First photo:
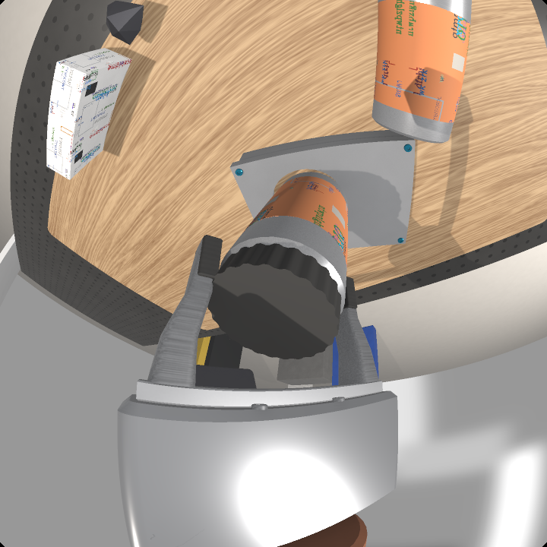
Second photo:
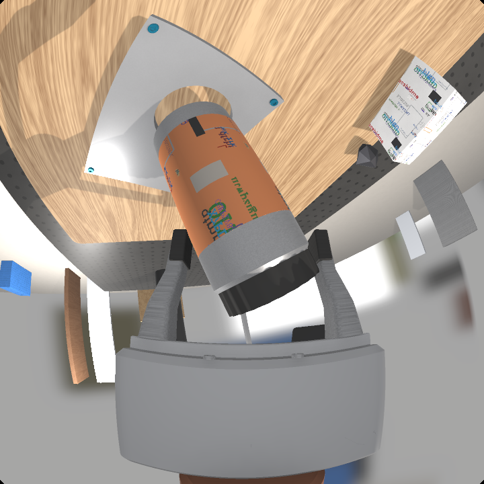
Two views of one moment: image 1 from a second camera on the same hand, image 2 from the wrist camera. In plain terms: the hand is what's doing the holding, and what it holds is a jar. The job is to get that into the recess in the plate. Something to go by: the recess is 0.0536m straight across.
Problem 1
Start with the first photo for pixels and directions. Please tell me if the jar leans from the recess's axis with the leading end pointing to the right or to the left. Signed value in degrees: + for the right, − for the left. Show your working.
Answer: Leading end at (311, 206)
50 mm back along its center line: (299, 238)
If it were straight, that would be at (311, 257)
The difference has a component of 11.9 px to the left
At about 1.76 px/mm, that's 11.9 / 1.76 = 6.8 mm
Its back end leans asin(6.8 / 50) = 8° that way, so its leading end points to the right
Answer: +8
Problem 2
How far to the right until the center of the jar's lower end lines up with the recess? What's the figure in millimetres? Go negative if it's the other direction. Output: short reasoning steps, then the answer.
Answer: Leading end at (311, 206), recess at (307, 199)
Gap along the axis ≈ 10.1 mm
Pushed straight in, it lands at (311, 198)
Its miss has a component of 4.3 px to the right
Scale that way ≈ 1.31 px/mm
Offset = 4.3 / 1.31 = 3.3 mm
Answer: -3.3
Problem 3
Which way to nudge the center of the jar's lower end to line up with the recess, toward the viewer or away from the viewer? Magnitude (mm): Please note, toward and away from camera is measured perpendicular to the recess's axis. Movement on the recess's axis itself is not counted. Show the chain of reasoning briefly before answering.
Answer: The first photo: leading end at (311, 206), recess at (307, 199)
The second photo: leading end at (192, 132), recess at (193, 119)
Let g be the gap along the axis, d the offset away from the first photo's camera, and s the offset to the right in the first photo
s ≈ 3.3 mm
In the first photo it looks 4.7 mm out along the axis: 0.58 g + 0.81 d - 0.01 s = 4.7
In the second photo it looks 8.5 mm out along the axis: 0.57 g - 0.61 d + 0.55 s = 8.5
Solving: g = 10.2 mm, d = -1.4 mm
Answer: Away, 1.4 mm
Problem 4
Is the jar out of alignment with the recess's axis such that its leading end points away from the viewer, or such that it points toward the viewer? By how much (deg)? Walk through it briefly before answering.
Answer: Leading end at (311, 206)
50 mm back along its center line: (299, 238)
If it were straight, that would be at (311, 257)
The difference has a component of 15.9 px toward the viewer
At about 1.19 px/mm, that's 15.9 / 1.19 = 13.4 mm
Its back end leans asin(13.4 / 50) = 16° that way, so its leading end points away from the viewer
Answer: Away, 16°
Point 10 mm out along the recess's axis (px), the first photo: (307, 207)
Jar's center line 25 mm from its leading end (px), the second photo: (205, 158)
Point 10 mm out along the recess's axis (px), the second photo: (193, 128)
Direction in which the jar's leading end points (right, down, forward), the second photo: [-0.44, -0.88, 0.18]
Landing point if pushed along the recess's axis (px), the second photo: (191, 123)
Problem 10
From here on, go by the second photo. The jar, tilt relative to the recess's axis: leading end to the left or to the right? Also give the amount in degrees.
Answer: Left, 16°
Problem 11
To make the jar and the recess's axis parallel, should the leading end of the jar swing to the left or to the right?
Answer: Right
